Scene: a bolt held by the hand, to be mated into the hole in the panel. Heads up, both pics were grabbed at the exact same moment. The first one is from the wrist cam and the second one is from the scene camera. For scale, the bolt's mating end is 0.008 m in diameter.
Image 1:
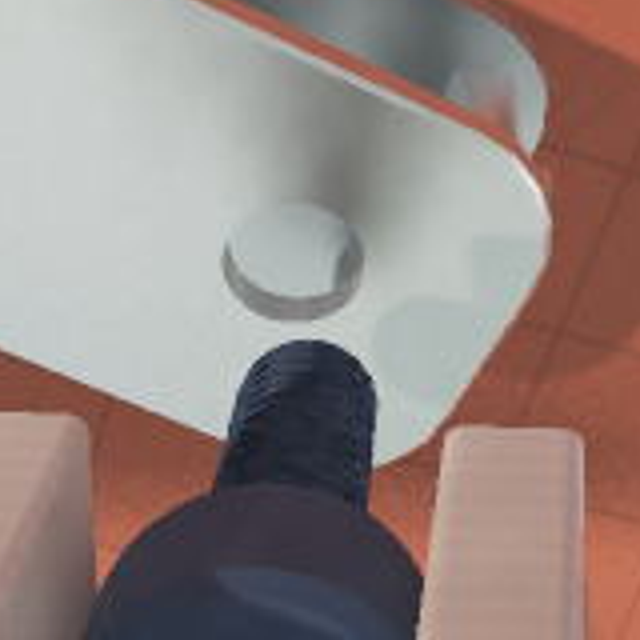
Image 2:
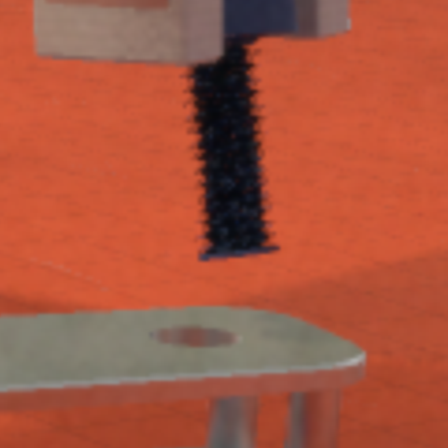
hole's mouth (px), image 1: (293, 263)
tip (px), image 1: (307, 402)
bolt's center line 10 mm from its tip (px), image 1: (289, 503)
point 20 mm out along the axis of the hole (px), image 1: (244, 523)
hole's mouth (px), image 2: (195, 336)
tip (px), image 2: (239, 255)
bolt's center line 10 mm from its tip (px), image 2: (229, 152)
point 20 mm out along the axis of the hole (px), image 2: (211, 131)
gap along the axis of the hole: 8.2 mm
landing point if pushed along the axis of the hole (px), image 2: (232, 339)
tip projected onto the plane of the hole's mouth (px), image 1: (322, 306)
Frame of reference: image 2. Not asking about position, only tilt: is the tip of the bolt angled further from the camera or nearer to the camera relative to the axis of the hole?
nearer
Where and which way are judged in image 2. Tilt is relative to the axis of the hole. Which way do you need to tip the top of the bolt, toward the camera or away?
toward
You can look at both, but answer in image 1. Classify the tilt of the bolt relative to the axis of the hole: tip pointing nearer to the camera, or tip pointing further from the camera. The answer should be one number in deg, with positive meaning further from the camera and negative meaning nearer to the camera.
13
